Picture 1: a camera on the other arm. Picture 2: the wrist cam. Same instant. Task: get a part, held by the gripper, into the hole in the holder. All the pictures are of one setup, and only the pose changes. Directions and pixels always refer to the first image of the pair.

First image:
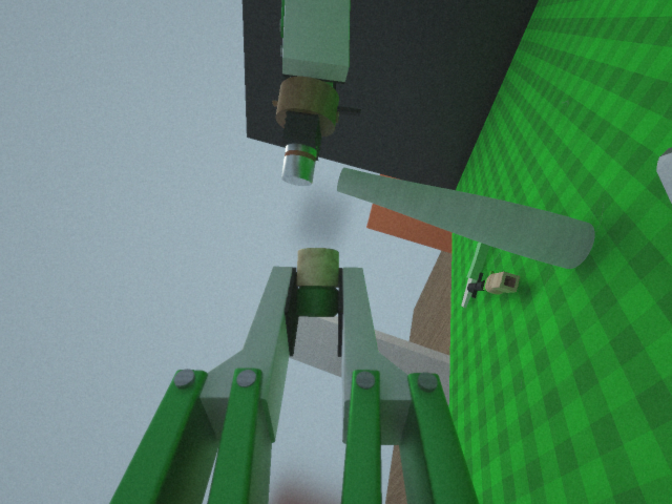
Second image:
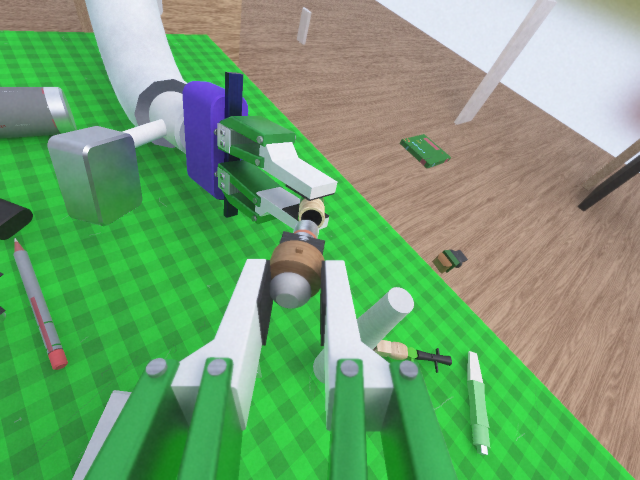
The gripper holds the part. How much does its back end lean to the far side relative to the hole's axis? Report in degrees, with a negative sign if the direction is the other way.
-8
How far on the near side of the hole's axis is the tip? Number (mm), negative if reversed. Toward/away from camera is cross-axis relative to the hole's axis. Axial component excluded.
2
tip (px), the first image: (296, 181)

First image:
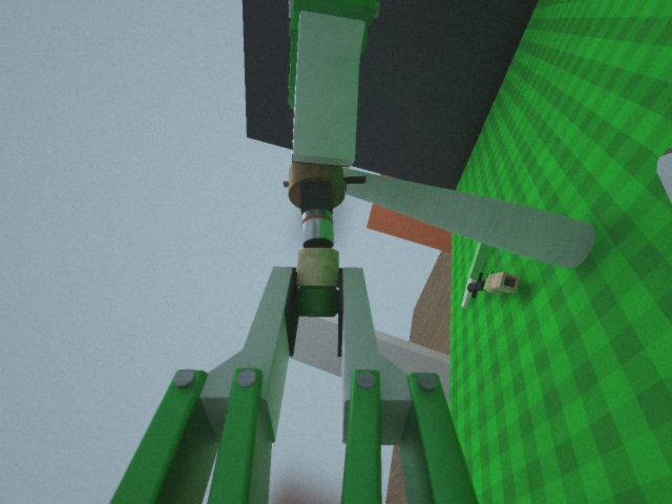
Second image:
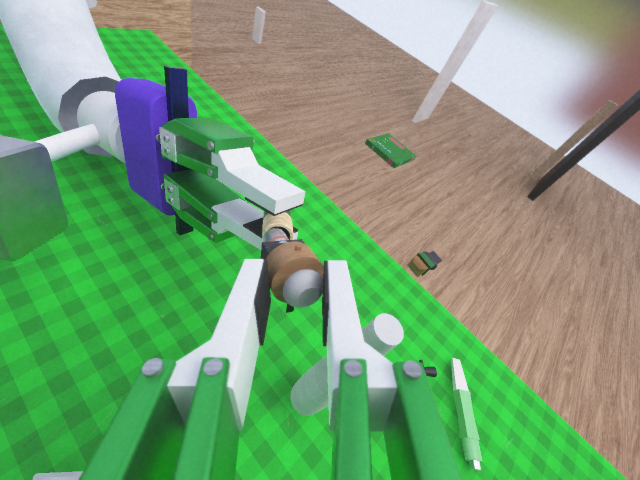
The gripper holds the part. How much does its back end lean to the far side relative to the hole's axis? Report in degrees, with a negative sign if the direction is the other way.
17
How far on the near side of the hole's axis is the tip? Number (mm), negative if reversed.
2
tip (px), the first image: (318, 245)
